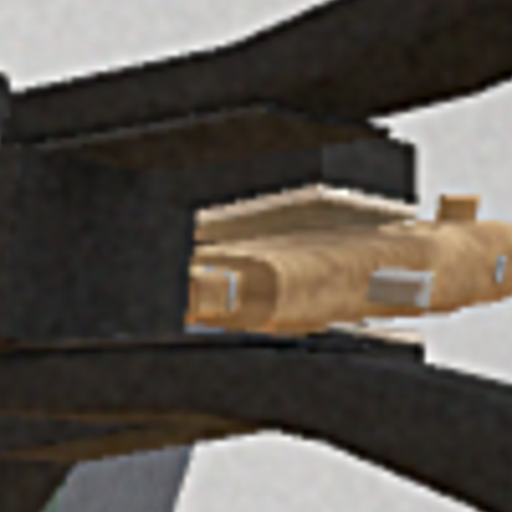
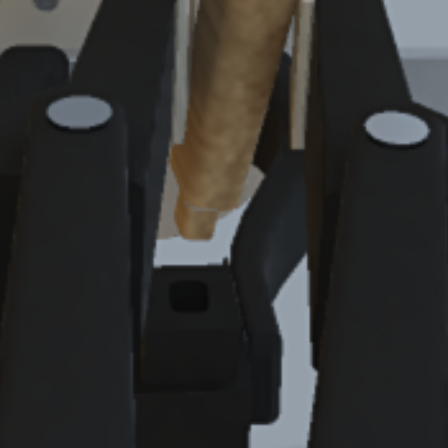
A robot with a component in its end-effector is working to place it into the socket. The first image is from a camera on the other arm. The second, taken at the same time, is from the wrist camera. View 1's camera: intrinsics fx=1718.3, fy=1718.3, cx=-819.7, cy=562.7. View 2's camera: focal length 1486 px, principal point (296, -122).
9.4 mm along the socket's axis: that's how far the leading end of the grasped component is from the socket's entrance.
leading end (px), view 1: (173, 295)
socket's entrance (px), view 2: (189, 296)

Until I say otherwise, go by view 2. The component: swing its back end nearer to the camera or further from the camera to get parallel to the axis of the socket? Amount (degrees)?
1° nearer
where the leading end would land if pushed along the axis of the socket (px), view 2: (189, 303)

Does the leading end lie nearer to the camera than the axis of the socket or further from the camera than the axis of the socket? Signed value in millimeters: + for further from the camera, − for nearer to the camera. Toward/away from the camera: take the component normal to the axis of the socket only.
-1.2

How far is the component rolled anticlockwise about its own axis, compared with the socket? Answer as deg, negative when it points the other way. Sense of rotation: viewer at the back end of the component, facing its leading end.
9

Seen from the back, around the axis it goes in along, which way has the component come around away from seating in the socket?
Counterclockwise
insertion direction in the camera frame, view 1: [-0.87, -0.02, -0.50]
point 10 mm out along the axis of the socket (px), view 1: (192, 294)
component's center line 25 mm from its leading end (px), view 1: (337, 275)
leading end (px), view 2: (193, 227)

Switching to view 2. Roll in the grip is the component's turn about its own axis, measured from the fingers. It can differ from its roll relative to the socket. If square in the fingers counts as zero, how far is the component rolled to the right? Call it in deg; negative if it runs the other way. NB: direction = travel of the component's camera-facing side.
17
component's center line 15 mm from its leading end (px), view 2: (223, 100)
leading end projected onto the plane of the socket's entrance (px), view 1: (104, 283)
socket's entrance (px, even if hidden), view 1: (119, 282)
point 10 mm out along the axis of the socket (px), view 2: (192, 215)
